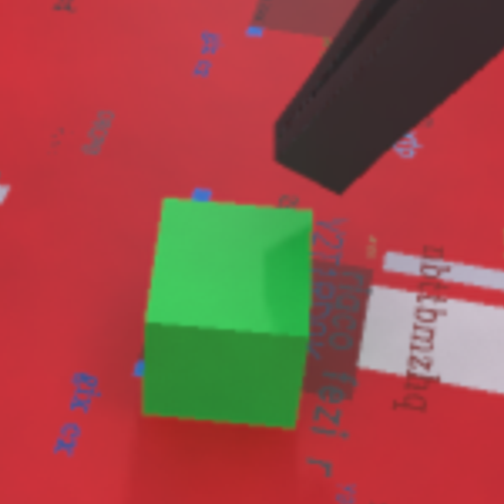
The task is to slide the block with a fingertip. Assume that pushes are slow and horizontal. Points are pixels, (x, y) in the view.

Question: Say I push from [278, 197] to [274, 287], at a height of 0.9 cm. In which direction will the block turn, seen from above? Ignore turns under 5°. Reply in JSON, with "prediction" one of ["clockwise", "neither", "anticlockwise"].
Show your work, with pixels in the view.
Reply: In the view, it goes mostly down.
The center of mass is at [228, 311]. Projected to the push's height, it's at [226, 330].
The push's line passes right of the center of mass.
Pushing down, right of the center of mass, turns it clockwise.
Answer: {"prediction": "clockwise"}
